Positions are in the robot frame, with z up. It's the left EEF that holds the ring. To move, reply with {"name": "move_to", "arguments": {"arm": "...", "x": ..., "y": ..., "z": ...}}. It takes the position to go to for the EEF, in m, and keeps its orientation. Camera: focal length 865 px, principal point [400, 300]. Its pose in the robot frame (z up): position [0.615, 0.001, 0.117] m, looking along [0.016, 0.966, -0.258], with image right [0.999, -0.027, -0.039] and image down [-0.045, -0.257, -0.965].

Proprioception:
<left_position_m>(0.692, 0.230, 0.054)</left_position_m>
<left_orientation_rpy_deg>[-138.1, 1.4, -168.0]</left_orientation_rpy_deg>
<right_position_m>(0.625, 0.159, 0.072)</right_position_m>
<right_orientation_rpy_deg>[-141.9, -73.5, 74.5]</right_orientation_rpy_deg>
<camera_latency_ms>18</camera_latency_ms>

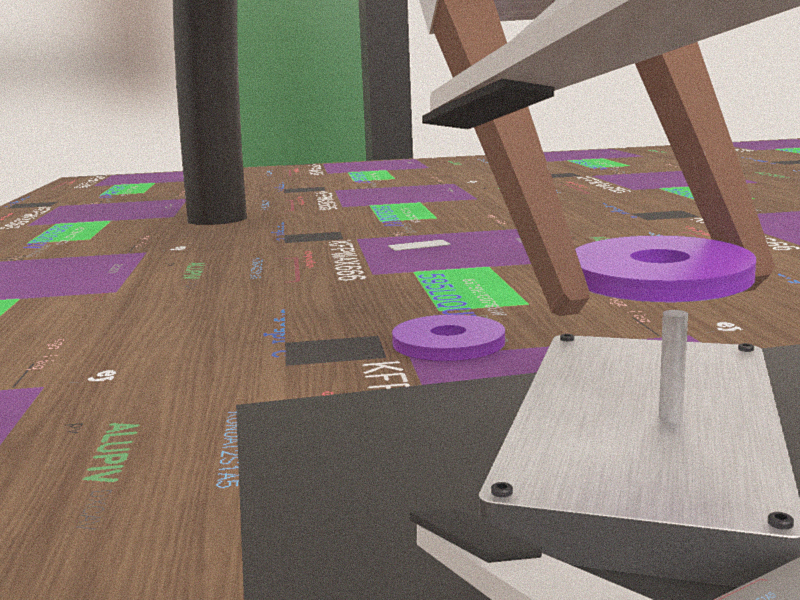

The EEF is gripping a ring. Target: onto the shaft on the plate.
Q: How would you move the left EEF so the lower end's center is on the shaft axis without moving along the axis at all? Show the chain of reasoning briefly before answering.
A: Now at (0.692, 0.230, 0.054)
Move by (0.006, 0.003, 0.000)
x: 0.692 + 0.006 = 0.698
y: 0.230 + 0.003 = 0.233
z: 0.054 + 0.000 = 0.054
=> {"name": "move_to", "arguments": {"arm": "left", "x": 0.698, "y": 0.233, "z": 0.054}}
